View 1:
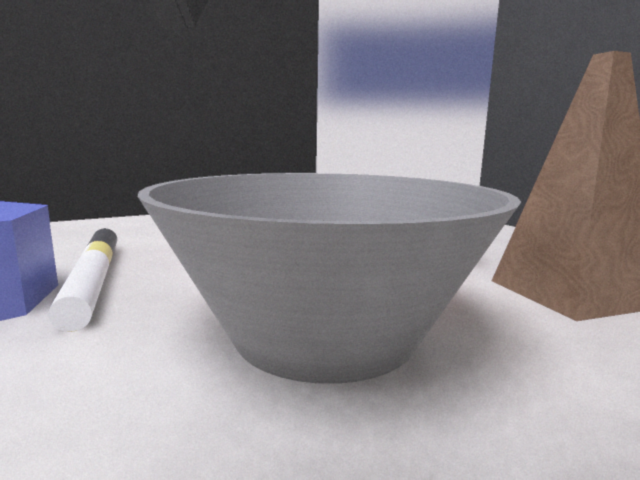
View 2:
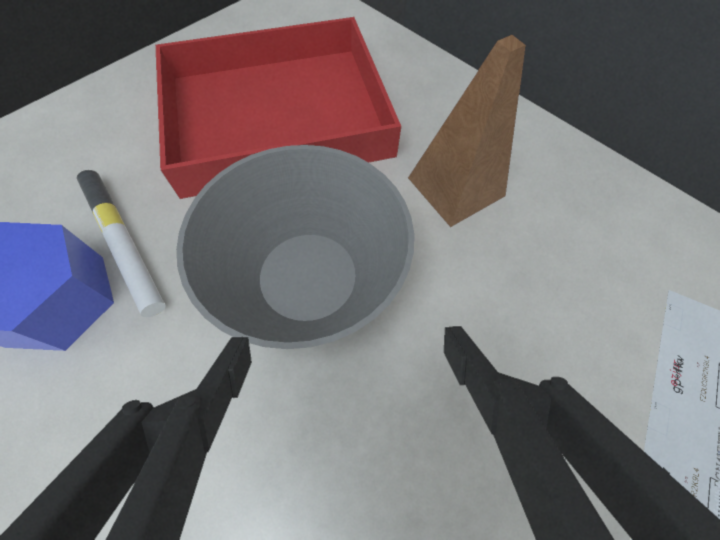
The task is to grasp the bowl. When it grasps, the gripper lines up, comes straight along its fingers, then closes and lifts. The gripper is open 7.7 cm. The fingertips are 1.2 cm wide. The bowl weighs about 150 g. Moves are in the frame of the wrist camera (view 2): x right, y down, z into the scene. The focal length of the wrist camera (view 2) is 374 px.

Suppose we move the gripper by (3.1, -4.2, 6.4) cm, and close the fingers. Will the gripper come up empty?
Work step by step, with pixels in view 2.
Open fingertips: (338, 251) and (473, 246)
Their height above the table: 6.9 cm
Way in: clear.
Between the pads: nothing. They close 0.3 cm short of it.
Answer: Yes

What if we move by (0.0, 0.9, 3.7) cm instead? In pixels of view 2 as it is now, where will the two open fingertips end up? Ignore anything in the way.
(272, 351) and (427, 343)

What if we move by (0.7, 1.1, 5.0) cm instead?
(291, 349) and (435, 341)

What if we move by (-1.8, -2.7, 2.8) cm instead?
(230, 279) and (393, 272)

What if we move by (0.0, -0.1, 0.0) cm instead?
(250, 347) and (443, 337)

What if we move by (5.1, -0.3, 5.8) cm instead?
(373, 322) and (511, 315)

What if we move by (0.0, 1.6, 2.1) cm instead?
(263, 375) and (433, 366)

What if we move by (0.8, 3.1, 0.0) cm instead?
(270, 427) and (463, 416)
